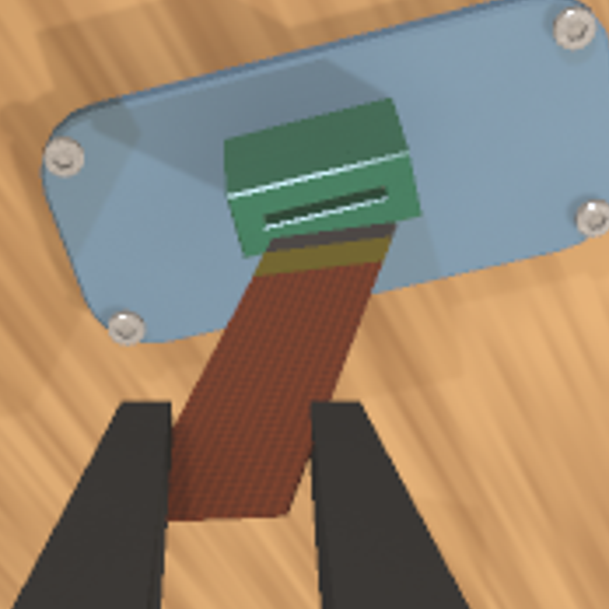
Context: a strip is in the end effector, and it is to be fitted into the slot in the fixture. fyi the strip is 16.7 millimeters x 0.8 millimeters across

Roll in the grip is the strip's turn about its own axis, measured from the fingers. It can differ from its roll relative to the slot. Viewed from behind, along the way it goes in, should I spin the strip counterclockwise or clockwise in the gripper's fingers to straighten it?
clockwise

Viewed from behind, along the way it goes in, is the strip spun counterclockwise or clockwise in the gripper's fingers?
counterclockwise

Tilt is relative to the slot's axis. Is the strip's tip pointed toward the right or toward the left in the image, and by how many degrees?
Toward the right, 16.9°

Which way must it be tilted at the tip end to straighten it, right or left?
left

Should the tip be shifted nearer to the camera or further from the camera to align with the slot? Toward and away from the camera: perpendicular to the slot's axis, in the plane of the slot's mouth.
Further

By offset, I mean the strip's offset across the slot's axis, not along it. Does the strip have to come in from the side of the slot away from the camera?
No
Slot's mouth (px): (324, 207)
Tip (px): (333, 232)
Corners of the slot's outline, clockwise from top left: (263, 216), (384, 187), (386, 198), (266, 227)
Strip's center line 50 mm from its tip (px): (226, 469)
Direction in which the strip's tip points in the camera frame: [0.27, -0.57, 0.78]
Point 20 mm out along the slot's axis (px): (337, 277)
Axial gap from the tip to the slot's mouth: 18.7 mm
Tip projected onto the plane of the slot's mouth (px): (322, 169)
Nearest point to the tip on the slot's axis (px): (336, 272)
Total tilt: 17.1°
